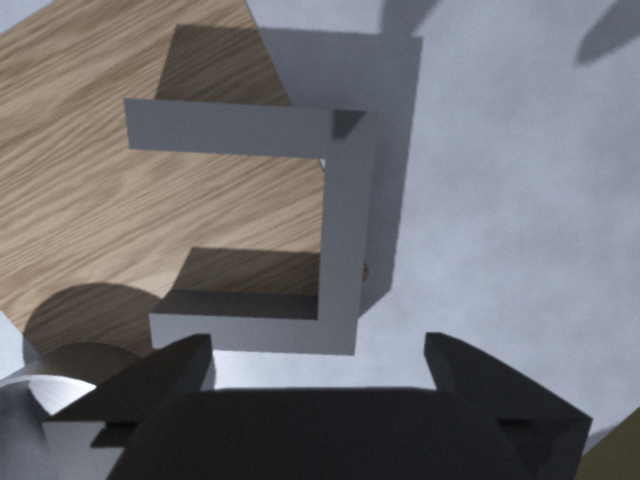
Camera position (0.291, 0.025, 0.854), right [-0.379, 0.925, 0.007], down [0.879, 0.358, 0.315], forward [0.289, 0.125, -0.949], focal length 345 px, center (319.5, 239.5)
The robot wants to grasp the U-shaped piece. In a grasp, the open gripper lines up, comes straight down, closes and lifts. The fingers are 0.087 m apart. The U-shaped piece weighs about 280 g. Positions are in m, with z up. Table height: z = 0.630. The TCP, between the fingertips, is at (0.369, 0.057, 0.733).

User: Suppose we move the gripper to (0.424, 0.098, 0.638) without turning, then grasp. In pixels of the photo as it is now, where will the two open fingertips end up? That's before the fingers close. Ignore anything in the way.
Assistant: (281, 343) and (400, 342)

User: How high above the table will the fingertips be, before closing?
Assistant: 0.008 m

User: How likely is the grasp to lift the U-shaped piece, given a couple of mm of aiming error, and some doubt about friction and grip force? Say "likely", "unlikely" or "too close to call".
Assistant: unlikely

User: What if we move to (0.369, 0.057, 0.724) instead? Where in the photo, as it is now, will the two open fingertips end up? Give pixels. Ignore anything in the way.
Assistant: (217, 331) and (418, 330)

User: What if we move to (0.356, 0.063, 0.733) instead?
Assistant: (236, 323) and (453, 322)

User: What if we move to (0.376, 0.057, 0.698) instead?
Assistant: (227, 314) and (397, 313)

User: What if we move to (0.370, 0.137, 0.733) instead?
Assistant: (387, 404) and (584, 403)
